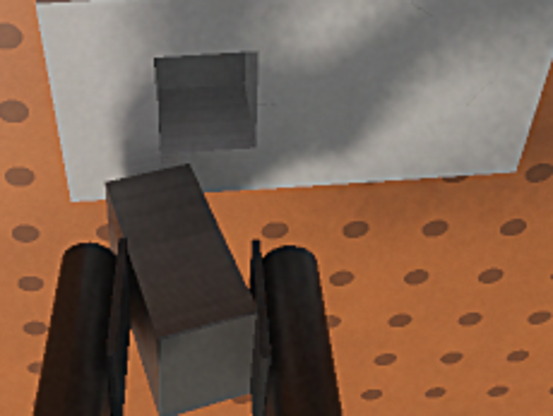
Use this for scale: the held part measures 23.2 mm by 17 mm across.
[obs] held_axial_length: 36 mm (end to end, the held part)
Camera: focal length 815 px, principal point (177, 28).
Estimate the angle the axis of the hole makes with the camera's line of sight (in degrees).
43.7 degrees

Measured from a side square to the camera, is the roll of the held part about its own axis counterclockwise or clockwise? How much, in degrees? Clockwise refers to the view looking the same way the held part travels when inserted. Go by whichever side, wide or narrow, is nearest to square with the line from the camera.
Clockwise, 13.1 degrees

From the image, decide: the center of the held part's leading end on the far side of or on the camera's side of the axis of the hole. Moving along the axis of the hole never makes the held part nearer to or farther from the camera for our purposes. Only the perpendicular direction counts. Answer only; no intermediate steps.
Far side

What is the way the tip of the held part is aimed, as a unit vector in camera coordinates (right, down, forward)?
[-0.30, -0.54, 0.79]

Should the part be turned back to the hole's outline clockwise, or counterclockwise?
counterclockwise

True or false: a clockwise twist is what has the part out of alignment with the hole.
True

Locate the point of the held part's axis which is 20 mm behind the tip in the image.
(178, 291)

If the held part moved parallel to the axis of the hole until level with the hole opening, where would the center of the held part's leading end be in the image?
(147, 194)

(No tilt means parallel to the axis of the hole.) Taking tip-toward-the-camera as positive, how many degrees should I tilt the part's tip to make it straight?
2.9 degrees

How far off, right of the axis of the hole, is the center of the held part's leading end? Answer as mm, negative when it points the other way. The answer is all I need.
-12.9

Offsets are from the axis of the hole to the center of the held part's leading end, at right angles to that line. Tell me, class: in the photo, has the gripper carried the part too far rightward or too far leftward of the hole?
It has carried it too far leftward.

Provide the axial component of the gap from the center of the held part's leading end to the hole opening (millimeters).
4.9 mm

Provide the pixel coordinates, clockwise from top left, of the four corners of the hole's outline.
(153, 57), (258, 51), (255, 148), (160, 154)

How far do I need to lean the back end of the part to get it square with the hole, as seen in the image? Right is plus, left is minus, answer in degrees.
-14.6°

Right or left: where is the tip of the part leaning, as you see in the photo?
left

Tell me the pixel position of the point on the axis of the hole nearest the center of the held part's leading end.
(209, 123)

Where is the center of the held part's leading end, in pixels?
(148, 212)

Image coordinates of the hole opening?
(207, 105)
